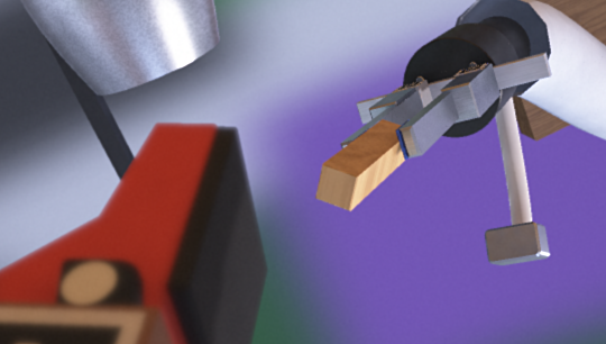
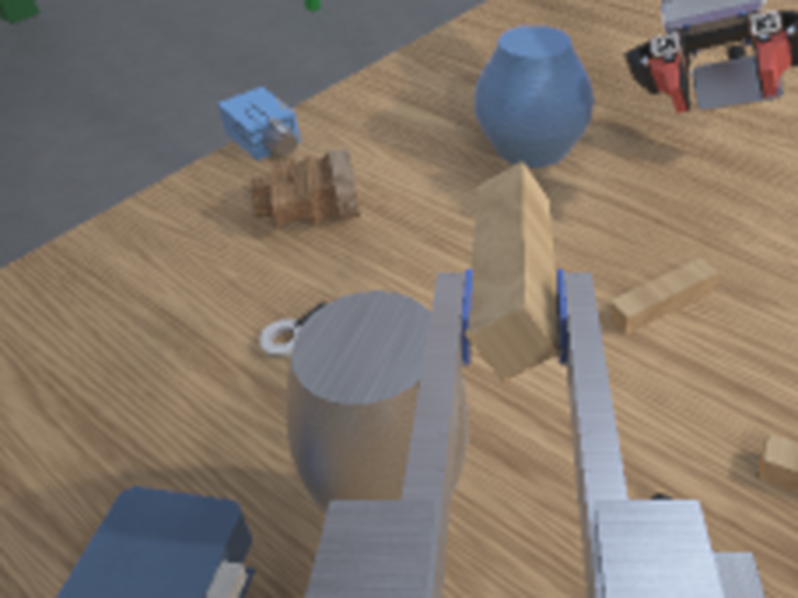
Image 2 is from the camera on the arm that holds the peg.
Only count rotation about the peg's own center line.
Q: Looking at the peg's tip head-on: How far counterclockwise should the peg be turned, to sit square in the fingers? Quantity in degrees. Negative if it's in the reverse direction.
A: 32
